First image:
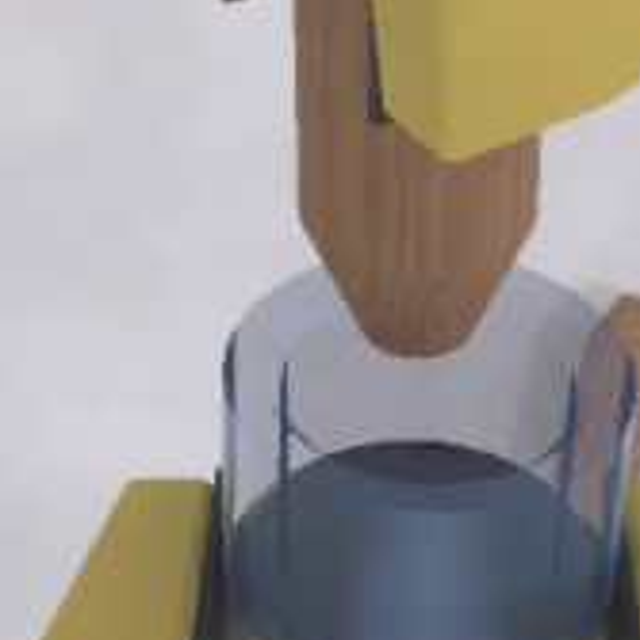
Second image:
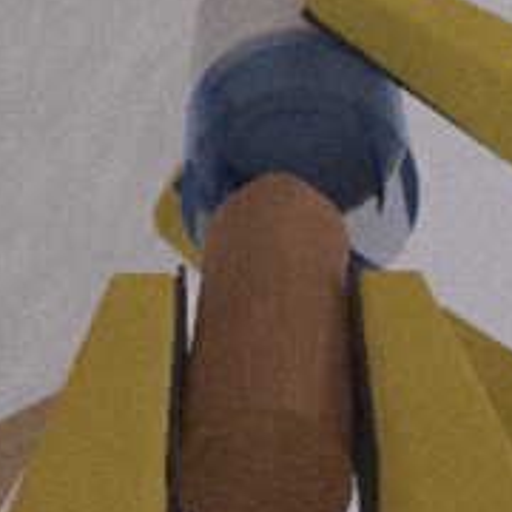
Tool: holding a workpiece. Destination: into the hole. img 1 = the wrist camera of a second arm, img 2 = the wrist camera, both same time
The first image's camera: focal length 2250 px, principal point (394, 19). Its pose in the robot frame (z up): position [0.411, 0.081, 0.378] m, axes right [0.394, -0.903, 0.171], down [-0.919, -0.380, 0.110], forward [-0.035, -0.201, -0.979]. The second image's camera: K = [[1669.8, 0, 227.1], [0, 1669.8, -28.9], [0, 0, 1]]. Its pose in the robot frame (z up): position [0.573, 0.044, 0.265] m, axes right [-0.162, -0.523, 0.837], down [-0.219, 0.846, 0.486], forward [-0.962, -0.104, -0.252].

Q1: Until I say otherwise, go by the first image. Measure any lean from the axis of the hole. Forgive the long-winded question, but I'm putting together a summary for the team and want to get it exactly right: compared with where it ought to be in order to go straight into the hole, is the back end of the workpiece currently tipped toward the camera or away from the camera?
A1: Away
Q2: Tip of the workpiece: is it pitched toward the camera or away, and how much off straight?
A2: Toward, 2°
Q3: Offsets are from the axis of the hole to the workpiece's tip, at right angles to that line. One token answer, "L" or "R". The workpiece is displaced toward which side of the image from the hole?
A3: L
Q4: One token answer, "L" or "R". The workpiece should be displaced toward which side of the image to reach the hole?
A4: R
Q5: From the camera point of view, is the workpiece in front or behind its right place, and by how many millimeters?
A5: Behind, 2.1 mm
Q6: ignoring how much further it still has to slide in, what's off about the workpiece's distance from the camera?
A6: it's too far
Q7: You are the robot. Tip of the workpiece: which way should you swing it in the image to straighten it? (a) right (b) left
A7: b
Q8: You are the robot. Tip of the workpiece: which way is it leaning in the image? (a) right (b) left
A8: a
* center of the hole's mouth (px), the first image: (429, 369)
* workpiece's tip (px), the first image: (417, 324)
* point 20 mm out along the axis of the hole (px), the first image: (444, 111)
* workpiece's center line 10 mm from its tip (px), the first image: (418, 196)
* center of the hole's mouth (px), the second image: (299, 197)
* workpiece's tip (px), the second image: (279, 202)
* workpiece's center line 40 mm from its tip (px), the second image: (267, 421)
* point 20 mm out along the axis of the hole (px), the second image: (306, 291)
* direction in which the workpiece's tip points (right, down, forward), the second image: [0.06, -0.36, 0.93]
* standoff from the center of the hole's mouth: 2.0 mm
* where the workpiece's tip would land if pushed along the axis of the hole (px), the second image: (279, 194)
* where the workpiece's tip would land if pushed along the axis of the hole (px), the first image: (416, 348)
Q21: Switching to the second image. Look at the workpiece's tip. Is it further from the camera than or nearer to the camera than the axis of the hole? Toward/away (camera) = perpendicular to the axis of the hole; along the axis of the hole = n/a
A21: nearer
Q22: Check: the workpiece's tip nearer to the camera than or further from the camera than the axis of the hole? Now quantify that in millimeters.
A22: nearer, 0.6 mm
